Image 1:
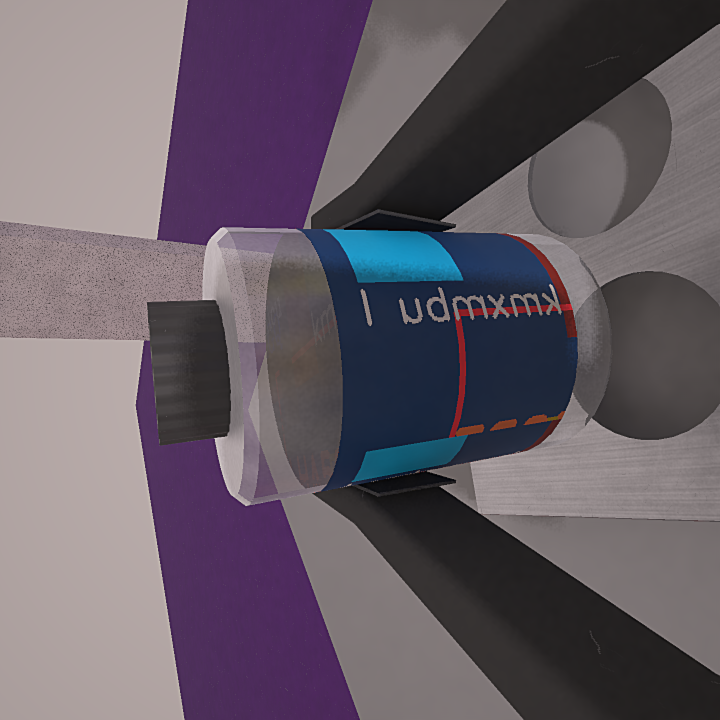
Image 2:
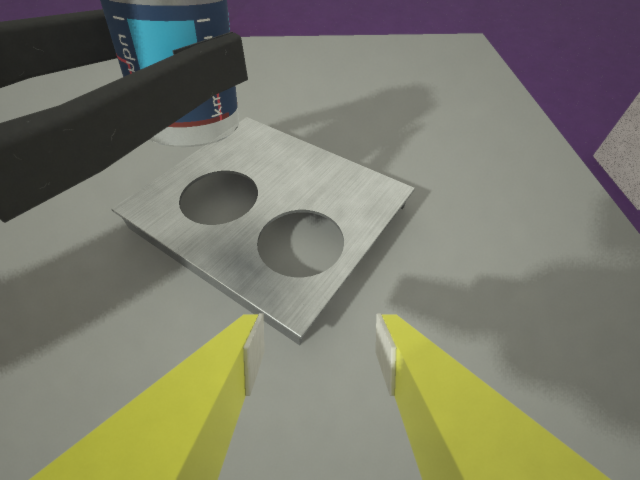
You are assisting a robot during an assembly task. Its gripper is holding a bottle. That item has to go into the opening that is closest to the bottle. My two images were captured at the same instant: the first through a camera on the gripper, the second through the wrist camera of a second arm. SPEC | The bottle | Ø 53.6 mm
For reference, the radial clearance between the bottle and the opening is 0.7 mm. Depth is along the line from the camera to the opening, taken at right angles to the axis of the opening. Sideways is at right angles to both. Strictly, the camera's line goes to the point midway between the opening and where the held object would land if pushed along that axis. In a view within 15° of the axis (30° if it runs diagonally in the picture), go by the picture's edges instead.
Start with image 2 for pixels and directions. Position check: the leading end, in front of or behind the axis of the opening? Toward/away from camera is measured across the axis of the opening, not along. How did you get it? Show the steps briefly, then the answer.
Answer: Image 2: leading end at (191, 126), opening at (219, 195)
Image 1: leading end at (528, 341), opening at (637, 355)
Let g be the gap along the axis, d the offset away from image 2's camera, and s the offset to the right in image 2
s ≈ -3.4 mm
In image 2 it looks 41.2 mm out along the axis: 0.75 g + 0.67 d + 0.01 s = 41.2
In image 1 it looks -3.4 mm across the axis (down is positive): 0.95 d - 0.32 s = -3.4
Solving: g = 59.2 mm, d = -4.7 mm
So: in front
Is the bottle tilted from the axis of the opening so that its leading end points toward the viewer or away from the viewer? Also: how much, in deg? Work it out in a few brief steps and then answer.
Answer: Leading end at (191, 126)
50 mm back along its center line: (171, 25)
If it were straight, that would be at (160, 30)
The difference has a component of 5.3 px away from the viewer
At about 0.83 px/mm, that's 5.3 / 0.83 = 6.4 mm
Its back end leans asin(6.4 / 50) = 7° that way, so its leading end points toward the viewer
So: toward, 7°
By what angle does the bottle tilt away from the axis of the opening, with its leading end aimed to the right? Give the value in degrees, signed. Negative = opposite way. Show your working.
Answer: Leading end at (191, 126)
50 mm back along its center line: (171, 25)
If it were straight, that would be at (160, 30)
The difference has a component of 12.7 px to the right
At about 2.24 px/mm, that's 12.7 / 2.24 = 5.7 mm
Its back end leans asin(5.7 / 50) = 7° that way, so its leading end points to the left
So: -7
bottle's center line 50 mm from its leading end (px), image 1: (348, 357)
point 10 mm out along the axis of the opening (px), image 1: (620, 355)
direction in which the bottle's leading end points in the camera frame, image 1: [0.92, -0.08, 0.39]
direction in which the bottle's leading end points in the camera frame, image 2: [-0.05, 0.75, 0.66]
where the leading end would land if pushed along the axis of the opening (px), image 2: (215, 201)
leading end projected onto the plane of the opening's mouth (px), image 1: (652, 345)
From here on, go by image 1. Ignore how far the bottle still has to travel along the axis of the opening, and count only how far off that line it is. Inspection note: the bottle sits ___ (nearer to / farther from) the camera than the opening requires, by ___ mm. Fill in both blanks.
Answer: Nearer to, 4.6 mm
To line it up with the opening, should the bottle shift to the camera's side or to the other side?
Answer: the other side
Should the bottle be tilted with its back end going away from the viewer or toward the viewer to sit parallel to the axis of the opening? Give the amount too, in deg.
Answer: toward, 8°
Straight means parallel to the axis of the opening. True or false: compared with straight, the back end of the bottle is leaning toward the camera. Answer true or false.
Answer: false
